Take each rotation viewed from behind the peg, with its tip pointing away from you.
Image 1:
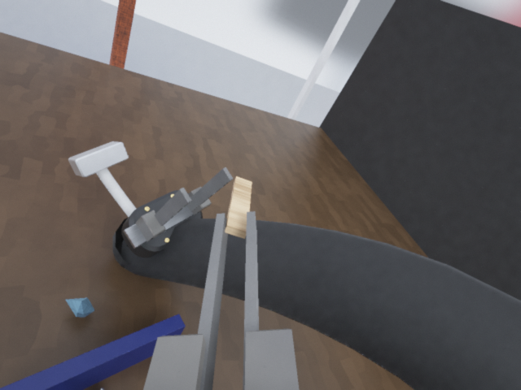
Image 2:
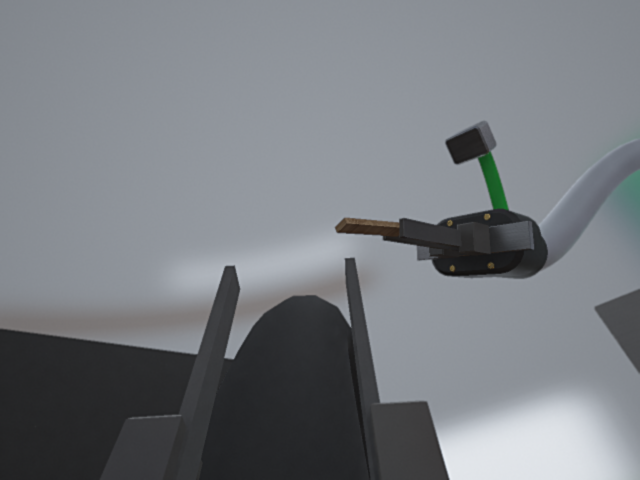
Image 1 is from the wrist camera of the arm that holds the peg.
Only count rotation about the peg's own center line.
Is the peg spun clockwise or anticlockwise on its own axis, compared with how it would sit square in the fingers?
Clockwise
